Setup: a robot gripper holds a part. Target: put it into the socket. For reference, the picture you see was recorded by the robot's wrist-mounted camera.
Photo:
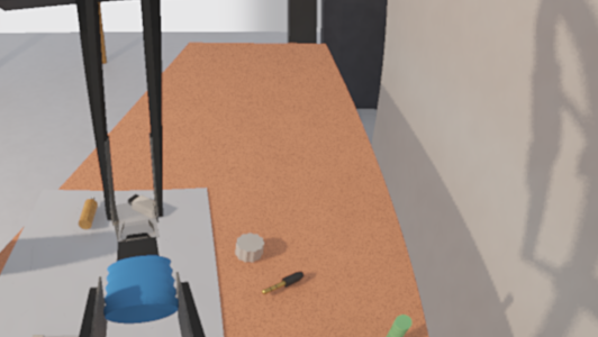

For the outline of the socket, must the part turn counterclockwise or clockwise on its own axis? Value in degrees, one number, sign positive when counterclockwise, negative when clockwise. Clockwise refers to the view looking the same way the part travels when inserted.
2
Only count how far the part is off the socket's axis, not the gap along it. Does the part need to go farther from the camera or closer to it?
Closer to the camera, by 2.9 mm.
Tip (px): [137, 238]
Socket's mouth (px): [136, 231]
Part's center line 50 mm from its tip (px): [141, 305]
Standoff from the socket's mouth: 1.1 mm
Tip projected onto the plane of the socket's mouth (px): [137, 236]
